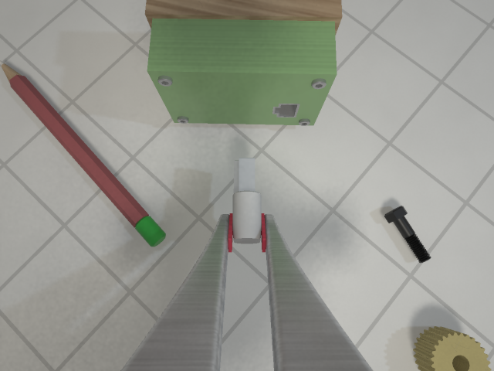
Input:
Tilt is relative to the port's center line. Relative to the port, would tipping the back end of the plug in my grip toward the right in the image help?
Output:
No
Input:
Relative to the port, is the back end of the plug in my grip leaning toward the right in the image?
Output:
Yes
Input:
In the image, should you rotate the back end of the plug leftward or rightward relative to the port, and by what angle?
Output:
Leftward, 1.6°
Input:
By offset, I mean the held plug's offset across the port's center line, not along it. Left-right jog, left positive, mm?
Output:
-18 mm
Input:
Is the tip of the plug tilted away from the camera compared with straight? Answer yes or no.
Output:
yes
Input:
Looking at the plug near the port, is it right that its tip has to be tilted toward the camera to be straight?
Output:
Yes
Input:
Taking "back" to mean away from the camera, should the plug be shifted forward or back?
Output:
back
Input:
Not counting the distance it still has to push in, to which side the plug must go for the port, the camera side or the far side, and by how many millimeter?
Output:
To the far side, 3 mm.
